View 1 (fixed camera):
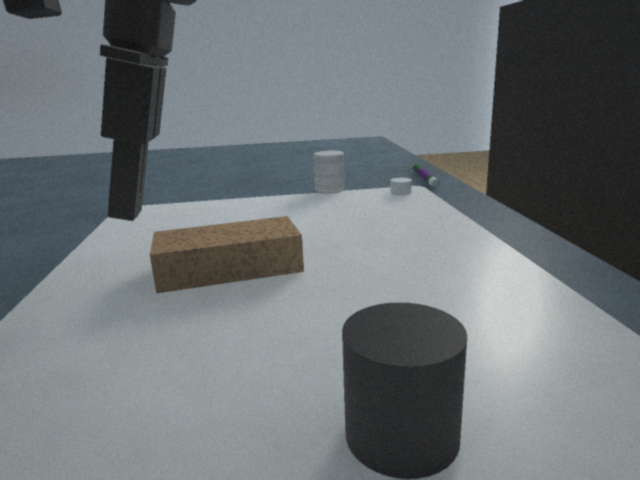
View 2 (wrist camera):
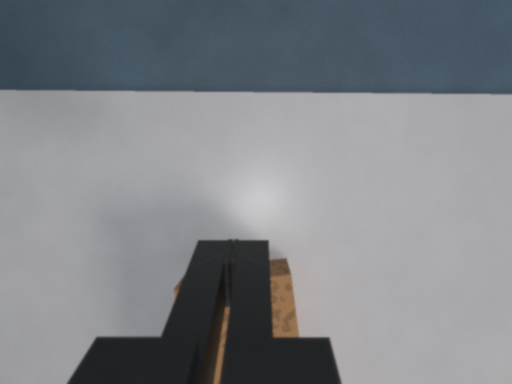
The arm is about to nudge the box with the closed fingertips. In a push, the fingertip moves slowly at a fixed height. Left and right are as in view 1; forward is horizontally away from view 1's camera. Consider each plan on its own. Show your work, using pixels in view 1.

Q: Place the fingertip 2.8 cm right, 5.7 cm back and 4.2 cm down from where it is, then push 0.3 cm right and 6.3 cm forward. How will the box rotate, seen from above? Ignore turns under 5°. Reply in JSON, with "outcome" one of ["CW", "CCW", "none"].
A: Center of mass: [227, 251]
Path: [148, 306] to [181, 265]
Looking along the push, its line passes 3.3 cm left of the center of mass.
Pushing on the left turns it clockwise.
Answer: {"outcome": "CW"}

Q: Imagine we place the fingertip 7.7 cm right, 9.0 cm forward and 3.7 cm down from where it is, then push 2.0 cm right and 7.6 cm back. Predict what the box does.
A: Center of mass: [227, 251]
Path: [257, 221] to [272, 251]
Looking along the push, its line passes 3.2 cm left of the center of mass.
Pushing on the left turns it clockwise.
Answer: It slides, and turns clockwise by about 40° (seen from above).
